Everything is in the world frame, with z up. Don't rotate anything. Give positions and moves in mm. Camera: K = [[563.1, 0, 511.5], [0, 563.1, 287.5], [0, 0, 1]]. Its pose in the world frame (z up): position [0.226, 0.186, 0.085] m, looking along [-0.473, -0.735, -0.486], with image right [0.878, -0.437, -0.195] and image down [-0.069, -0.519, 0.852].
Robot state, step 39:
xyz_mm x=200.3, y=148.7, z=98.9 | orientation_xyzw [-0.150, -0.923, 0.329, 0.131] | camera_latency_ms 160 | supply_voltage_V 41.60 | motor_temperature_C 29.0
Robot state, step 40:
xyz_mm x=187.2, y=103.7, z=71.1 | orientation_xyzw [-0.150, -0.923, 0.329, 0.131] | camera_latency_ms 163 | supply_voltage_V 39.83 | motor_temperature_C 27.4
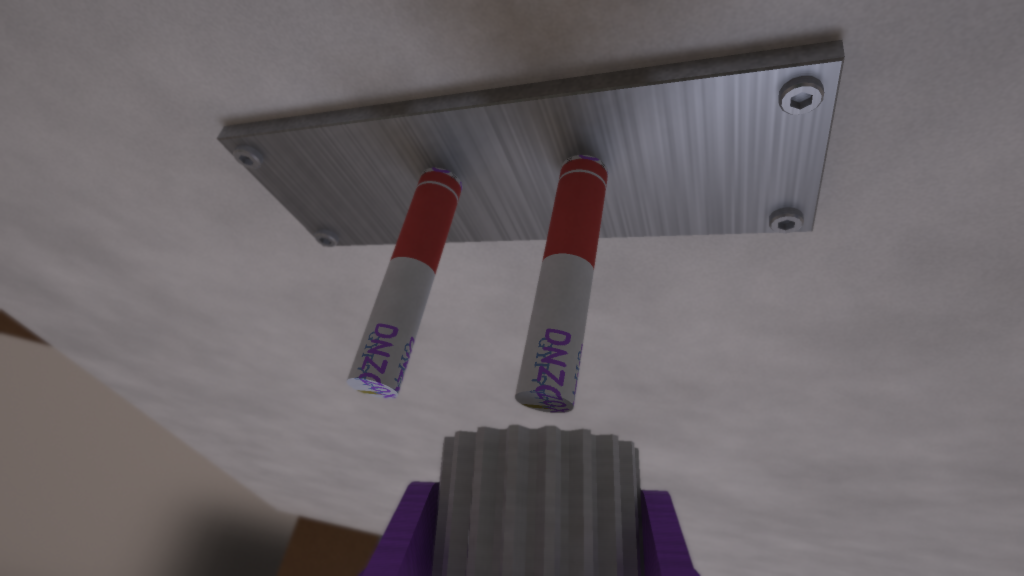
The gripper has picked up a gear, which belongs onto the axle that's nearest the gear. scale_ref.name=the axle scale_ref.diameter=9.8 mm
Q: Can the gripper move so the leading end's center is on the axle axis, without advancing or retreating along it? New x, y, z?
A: x=185.8, y=102.1, z=71.1
